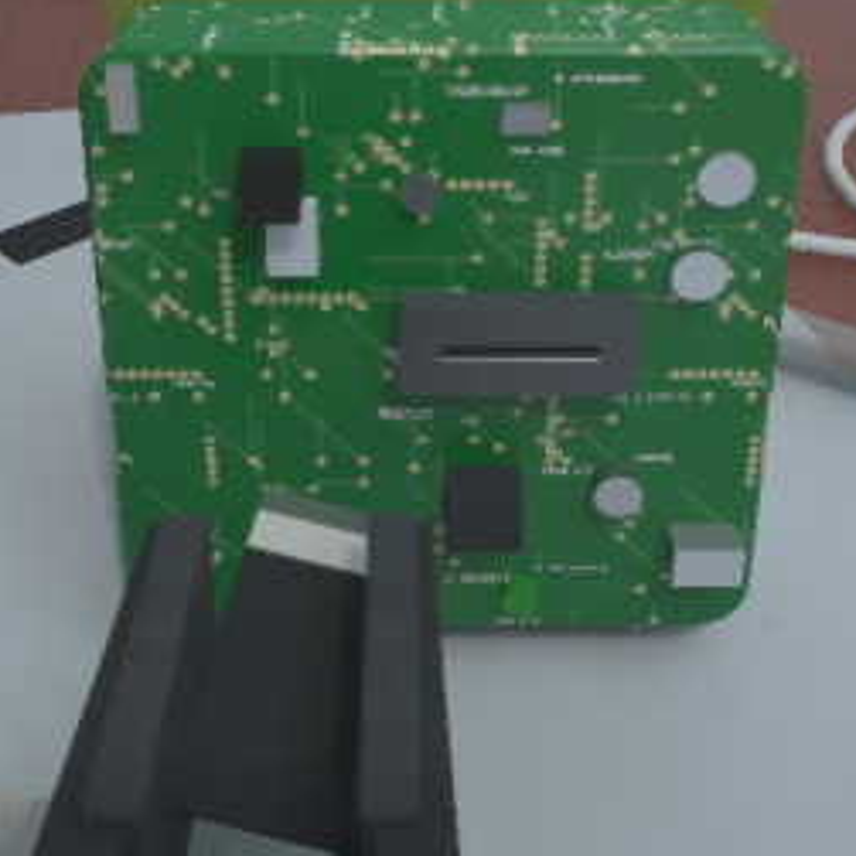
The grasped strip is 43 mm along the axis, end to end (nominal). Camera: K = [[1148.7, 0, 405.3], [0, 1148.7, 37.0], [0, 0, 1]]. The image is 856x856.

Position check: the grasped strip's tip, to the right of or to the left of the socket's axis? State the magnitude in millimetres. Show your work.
Leading end at (340, 508), socket at (519, 353)
Gap along the axis ≈ 9.7 mm
Pushed straight in, it lands at (343, 458)
Its miss has a component of 179.0 px to the left
Scale that way ≈ 7.48 px/mm
Offset = 179.0 / 7.48 = 23.9 mm
Final answer: left, 23.9 mm

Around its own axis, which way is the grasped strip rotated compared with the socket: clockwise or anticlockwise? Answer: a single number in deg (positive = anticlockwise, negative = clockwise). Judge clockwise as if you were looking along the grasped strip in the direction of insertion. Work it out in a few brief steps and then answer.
Across its leading end, its midline runs from (266, 489) to (413, 527)
Matched to the socket, that would run from (265, 502) to (415, 514)
So it's rolled about 12° clockwise
Final answer: -12

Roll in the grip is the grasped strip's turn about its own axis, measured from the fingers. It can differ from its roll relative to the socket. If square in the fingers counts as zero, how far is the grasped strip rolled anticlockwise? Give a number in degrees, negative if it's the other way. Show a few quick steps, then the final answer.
Across its leading end, its midline runs from (266, 489) to (413, 527)
Square in the fingers, that would run from (265, 502) to (415, 514)
So it's rolled about 12° clockwise
Final answer: -12

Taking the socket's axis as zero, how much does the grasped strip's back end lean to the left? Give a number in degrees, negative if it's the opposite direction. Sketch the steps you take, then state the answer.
Leading end at (340, 508)
30 mm back along its center line: (291, 712)
If it were straight, that would be at (324, 713)
The difference has a component of 33.2 px to the left
At about 9.67 px/mm, that's 33.2 / 9.67 = 3.4 mm
Its back end leans asin(3.4 / 30) = 7° that way, so its leading end points to the right
Final answer: 7

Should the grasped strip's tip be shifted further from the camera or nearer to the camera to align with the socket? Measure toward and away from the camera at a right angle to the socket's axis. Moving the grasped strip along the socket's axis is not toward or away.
nearer

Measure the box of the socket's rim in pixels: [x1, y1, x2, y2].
[441, 348, 598, 358]

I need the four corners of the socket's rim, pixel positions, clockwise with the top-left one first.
(441, 348), (598, 348), (597, 358), (441, 358)

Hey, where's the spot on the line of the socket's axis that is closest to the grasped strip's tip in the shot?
(527, 398)

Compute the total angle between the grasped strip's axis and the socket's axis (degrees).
7°
